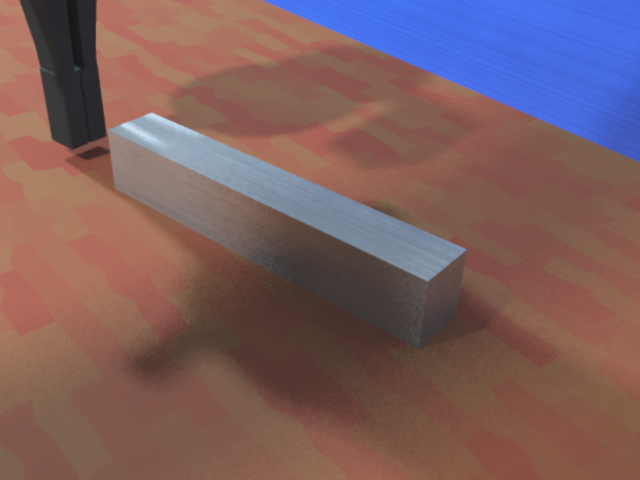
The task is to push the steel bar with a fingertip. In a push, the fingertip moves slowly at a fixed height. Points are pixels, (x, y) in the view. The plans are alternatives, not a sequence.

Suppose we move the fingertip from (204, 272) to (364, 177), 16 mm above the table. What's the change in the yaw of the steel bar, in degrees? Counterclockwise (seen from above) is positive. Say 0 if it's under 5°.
43

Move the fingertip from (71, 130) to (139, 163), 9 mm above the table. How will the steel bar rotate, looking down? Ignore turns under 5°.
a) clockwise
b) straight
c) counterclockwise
b

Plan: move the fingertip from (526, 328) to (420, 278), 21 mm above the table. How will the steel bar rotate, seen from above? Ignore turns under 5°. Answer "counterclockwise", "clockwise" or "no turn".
no turn

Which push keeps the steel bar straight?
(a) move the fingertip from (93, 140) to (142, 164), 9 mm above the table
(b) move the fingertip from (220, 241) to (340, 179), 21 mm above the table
(a)

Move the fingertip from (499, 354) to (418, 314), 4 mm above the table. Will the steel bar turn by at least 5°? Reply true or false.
false

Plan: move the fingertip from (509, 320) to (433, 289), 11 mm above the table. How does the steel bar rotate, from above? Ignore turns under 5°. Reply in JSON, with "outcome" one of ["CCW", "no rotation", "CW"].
{"outcome": "no rotation"}

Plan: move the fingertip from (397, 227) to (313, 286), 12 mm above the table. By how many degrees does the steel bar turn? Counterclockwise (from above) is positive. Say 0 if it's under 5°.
-28

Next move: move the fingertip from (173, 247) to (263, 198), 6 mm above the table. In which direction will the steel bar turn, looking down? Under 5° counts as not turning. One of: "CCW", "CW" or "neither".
CW

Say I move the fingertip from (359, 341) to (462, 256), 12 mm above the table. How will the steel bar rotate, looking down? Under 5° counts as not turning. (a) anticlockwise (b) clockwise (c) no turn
a

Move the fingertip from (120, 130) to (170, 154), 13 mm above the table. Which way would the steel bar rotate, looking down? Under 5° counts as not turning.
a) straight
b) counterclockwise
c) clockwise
a

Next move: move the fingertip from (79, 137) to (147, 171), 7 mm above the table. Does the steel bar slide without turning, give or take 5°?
Yes.
